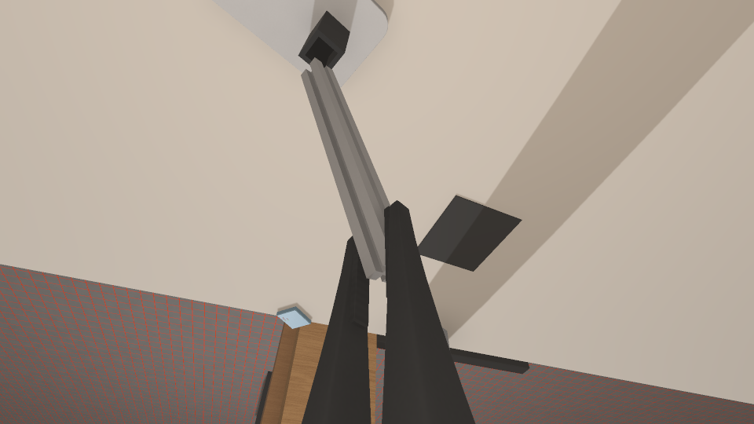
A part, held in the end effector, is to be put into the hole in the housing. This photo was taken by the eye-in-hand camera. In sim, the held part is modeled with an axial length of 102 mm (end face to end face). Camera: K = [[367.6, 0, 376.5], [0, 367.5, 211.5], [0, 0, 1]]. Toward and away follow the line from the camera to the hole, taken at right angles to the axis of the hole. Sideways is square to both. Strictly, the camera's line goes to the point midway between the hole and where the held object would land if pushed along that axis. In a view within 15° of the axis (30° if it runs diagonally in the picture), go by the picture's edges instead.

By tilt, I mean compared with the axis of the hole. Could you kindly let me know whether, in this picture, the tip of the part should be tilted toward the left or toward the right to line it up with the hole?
The tip should be tilted toward the right.
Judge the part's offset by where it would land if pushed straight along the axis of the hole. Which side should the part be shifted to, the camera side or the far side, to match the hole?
The camera side, 4 mm.
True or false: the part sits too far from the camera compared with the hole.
True
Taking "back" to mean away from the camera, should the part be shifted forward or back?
forward
